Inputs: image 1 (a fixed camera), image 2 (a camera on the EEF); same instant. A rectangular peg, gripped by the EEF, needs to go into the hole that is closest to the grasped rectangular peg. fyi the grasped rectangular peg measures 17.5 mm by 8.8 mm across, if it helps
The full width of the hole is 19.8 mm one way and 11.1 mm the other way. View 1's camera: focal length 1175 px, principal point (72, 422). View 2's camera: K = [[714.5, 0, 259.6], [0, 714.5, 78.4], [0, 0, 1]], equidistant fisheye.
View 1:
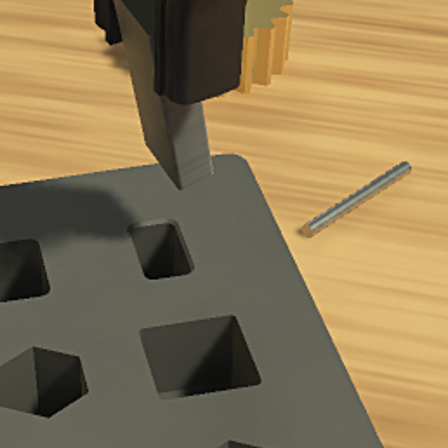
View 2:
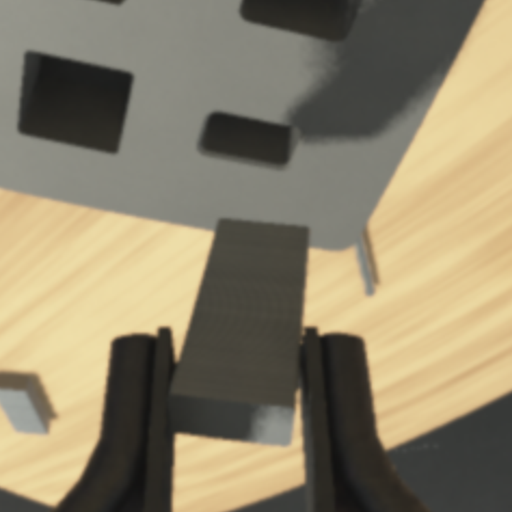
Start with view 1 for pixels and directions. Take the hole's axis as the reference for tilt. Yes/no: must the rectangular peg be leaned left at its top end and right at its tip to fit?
no

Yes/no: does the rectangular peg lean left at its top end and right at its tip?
yes

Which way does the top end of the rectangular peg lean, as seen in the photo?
Left

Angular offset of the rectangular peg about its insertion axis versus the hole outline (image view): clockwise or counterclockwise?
counterclockwise

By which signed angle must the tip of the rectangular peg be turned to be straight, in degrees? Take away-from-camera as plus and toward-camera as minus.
-14°

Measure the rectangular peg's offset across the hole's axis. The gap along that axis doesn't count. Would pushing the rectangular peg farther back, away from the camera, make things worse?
Yes

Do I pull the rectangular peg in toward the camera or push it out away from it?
Pull it in toward the camera, 4 mm.

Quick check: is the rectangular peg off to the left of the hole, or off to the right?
It's off to the right.

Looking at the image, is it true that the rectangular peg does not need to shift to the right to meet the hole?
Yes

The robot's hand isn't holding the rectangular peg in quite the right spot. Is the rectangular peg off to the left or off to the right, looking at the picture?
It's off to the right.
